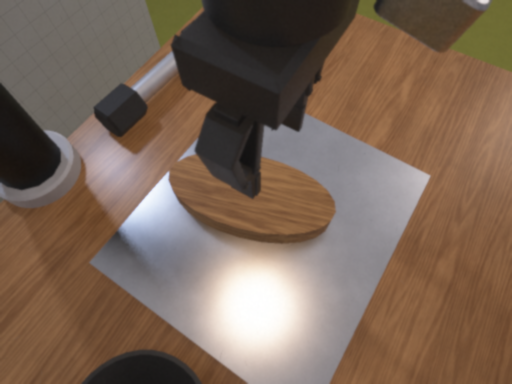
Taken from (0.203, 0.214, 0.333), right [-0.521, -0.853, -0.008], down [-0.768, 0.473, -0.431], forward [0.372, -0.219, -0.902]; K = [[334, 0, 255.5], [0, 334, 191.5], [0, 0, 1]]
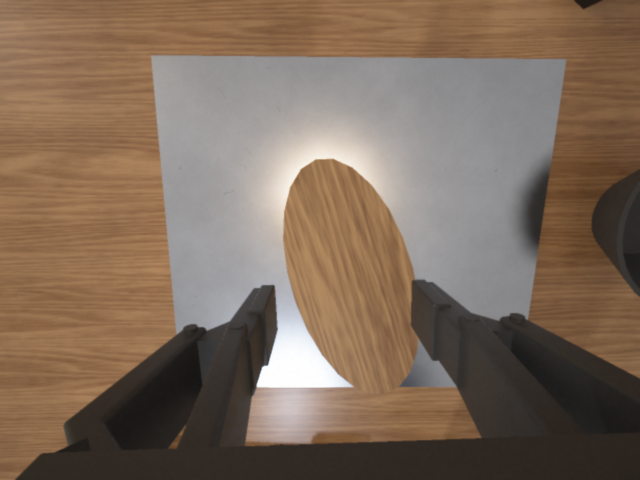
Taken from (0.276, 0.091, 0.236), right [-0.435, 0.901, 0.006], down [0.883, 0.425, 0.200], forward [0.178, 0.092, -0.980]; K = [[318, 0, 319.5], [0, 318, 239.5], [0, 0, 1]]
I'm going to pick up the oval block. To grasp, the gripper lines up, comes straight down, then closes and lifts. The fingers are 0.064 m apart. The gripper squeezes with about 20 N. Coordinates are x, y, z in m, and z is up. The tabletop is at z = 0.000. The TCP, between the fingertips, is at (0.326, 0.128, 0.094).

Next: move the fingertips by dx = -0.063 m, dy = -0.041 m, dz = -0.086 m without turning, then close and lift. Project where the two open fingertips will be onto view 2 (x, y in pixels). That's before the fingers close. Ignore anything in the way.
(275, 157) and (368, 154)

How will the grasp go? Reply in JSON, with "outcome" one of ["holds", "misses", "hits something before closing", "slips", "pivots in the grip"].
{"outcome": "slips"}

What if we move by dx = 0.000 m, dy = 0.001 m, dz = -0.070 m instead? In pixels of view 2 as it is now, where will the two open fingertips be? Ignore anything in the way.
(291, 267) and (383, 264)

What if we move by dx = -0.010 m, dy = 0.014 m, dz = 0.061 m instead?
(307, 385) and (531, 377)
